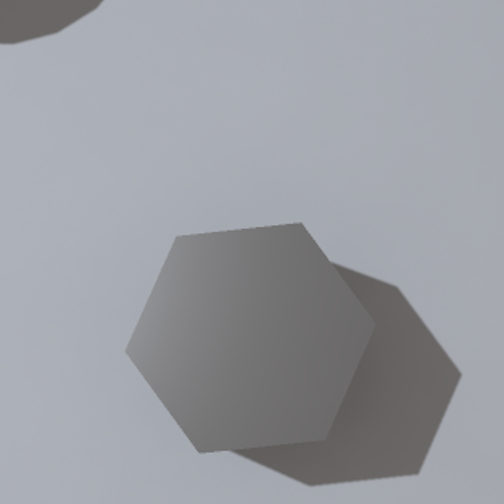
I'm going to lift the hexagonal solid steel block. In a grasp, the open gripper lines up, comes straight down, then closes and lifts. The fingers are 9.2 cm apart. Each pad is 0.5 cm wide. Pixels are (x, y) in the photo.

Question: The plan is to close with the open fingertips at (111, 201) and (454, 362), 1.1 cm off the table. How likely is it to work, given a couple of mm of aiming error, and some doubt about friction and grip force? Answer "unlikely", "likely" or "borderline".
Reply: borderline
